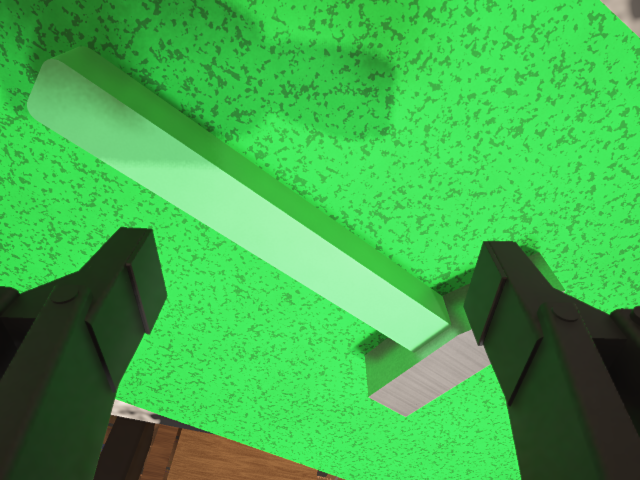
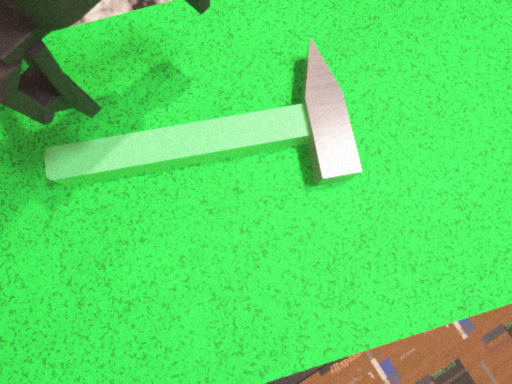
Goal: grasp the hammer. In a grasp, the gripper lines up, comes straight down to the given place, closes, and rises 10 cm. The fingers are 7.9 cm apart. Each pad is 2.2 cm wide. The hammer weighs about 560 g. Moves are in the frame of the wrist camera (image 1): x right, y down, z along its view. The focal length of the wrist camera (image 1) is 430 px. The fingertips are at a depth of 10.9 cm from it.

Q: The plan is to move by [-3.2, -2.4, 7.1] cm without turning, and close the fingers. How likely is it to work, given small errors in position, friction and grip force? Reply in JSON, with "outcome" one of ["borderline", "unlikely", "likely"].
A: {"outcome": "borderline"}

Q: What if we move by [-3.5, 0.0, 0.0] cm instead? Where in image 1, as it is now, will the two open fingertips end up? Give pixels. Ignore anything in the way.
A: [23, 263] and [335, 274]

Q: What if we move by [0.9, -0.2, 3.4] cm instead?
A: [227, 251] and [463, 259]

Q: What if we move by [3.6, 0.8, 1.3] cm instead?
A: [303, 289] and [580, 299]

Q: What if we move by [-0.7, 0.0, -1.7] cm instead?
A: [99, 268] and [466, 281]
